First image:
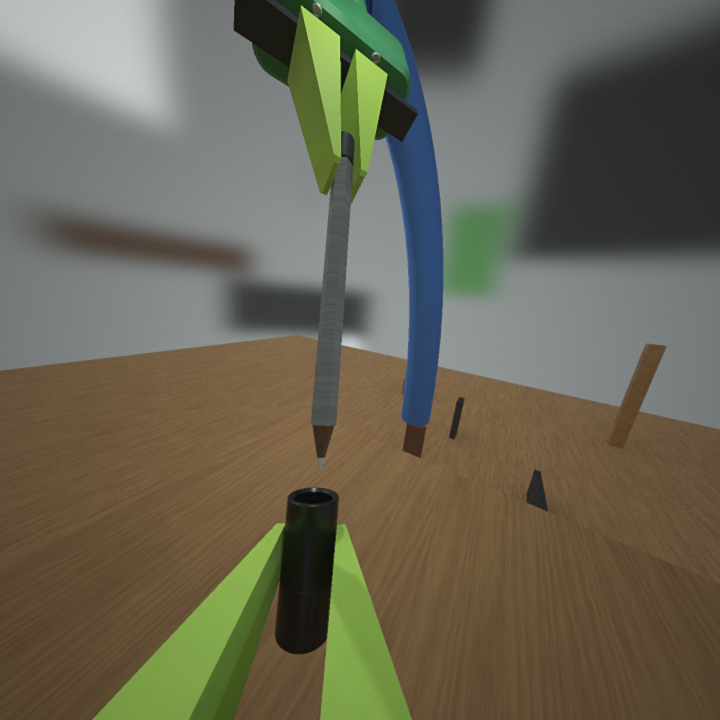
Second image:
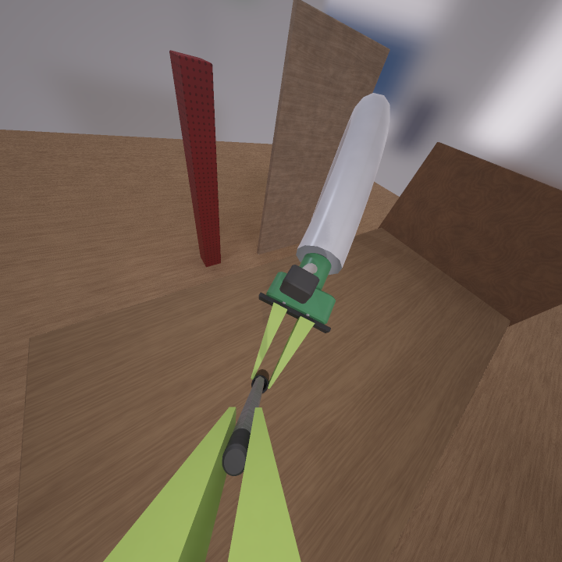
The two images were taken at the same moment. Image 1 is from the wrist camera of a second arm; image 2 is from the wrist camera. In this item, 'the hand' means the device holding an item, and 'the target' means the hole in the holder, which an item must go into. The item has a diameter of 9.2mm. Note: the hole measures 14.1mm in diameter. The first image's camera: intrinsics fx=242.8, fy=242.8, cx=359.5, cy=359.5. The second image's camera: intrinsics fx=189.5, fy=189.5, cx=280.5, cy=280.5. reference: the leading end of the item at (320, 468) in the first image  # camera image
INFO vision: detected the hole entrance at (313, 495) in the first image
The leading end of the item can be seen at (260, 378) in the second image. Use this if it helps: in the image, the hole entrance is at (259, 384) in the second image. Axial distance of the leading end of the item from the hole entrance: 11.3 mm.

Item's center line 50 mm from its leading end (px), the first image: (330, 329)
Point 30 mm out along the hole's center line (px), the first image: (320, 412)
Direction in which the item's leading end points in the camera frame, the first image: [-0.05, 0.98, -0.19]
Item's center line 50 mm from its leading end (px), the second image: (256, 391)
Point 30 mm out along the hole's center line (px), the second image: (257, 392)
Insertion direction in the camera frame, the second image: [-0.04, 0.29, 0.96]
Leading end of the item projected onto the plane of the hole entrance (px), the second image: (261, 376)
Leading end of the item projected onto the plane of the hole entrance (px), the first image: (317, 504)
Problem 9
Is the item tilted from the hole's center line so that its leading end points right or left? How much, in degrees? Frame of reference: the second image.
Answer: 0°
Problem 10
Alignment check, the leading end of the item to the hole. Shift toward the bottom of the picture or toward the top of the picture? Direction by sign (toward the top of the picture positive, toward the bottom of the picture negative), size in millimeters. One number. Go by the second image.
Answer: -8
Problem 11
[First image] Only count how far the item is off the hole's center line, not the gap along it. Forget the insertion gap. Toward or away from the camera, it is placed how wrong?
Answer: Too much toward the camera
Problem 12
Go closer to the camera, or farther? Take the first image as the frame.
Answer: Farther.
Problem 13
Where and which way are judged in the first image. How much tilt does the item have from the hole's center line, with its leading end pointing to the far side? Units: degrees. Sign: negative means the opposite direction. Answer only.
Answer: 0
